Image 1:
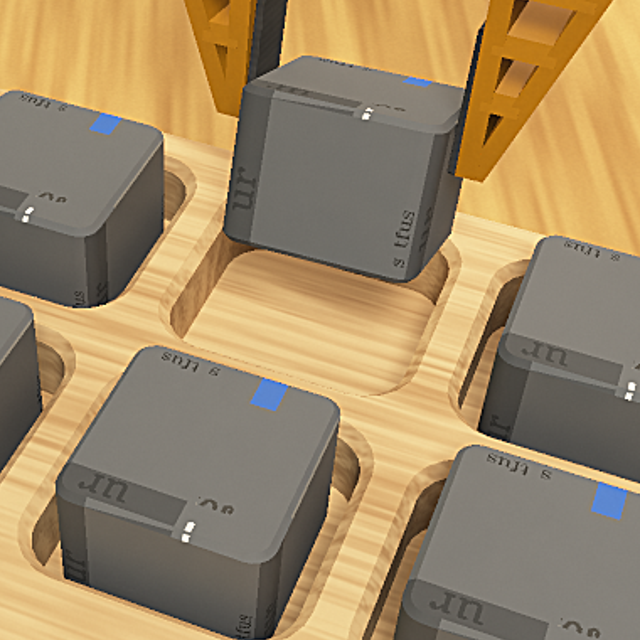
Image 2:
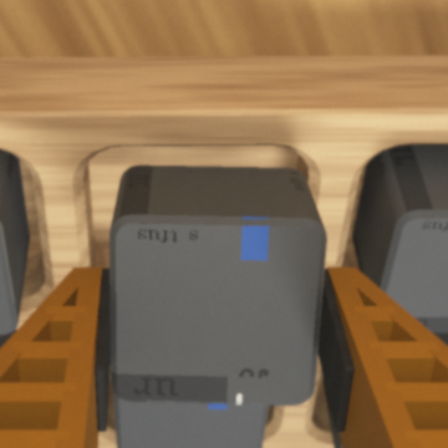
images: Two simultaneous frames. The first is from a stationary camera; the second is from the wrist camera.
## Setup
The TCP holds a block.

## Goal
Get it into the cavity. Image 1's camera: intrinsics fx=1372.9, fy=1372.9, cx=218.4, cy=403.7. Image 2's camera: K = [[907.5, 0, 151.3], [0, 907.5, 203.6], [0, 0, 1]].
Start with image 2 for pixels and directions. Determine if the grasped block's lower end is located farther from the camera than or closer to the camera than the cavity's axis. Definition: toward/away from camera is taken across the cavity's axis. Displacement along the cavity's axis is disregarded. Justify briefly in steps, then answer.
Image 2: leading end at (211, 250), cavity at (194, 235)
Image 1: leading end at (339, 236), cavity at (313, 283)
Let g be the gap along the axis, d the offset away from image 2's camera, and s the offset to the right in image 2
s ≈ 2.8 mm
In image 2 it looks 2.7 mm out along the axis: 0.71 g + 0.71 d - 0.01 s = 2.7
In image 1 it looks 7.9 mm out along the axis: 0.74 g - 0.66 d - 0.13 s = 7.9
Solving: g = 7.7 mm, d = -3.9 mm
So: closer
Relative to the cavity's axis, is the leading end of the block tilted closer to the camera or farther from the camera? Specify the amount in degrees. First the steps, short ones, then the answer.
If it were straight, the block would be seen about 46° from end-on
It's seen about 24° from end-on
Its back end leans 46 - 24 = 22° closer to the camera, so its leading end points farther from the camera
So: farther, 22°
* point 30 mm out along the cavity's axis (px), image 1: (328, 133)
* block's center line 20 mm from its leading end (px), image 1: (361, 115)
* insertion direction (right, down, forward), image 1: [-0.03, 0.68, 0.74]
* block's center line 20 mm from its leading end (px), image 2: (214, 303)
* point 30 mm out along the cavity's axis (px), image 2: (201, 369)
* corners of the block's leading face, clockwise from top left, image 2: (125, 168), (302, 171), (291, 327), (126, 323)
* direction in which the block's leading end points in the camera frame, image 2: [0.03, -0.36, 0.93]
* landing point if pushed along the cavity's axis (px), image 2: (208, 219)
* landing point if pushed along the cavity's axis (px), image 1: (335, 272)
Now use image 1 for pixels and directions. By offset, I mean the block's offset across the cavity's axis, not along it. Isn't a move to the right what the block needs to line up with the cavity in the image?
No
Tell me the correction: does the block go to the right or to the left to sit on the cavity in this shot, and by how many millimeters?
To the left, 3.4 millimeters
